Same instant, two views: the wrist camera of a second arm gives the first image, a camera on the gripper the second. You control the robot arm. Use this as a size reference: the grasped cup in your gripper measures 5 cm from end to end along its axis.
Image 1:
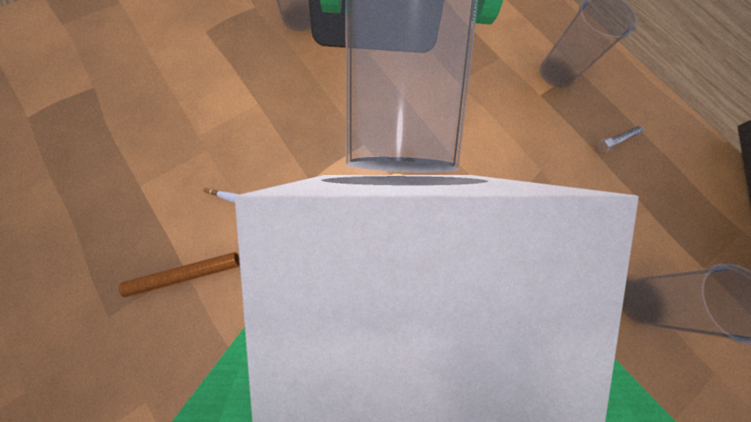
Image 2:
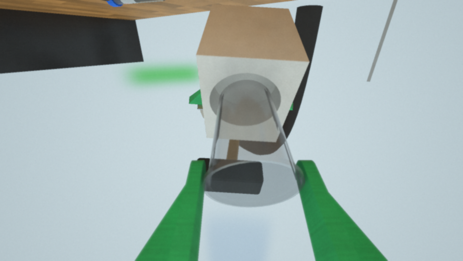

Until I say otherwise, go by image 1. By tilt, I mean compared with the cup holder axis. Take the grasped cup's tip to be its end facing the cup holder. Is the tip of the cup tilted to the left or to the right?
The tip is tilted to the left.
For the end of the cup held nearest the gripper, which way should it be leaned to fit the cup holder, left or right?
left
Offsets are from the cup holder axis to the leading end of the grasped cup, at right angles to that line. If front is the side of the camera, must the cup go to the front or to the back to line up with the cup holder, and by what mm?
To the front, 3.2 mm.
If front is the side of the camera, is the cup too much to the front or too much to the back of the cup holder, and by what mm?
Too much to the back, 3.2 mm.
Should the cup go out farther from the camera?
No
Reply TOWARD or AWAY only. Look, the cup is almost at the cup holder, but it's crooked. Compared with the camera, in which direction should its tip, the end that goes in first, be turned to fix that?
AWAY
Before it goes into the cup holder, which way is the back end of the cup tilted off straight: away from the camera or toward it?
The back end is tilted 6° away from the camera.
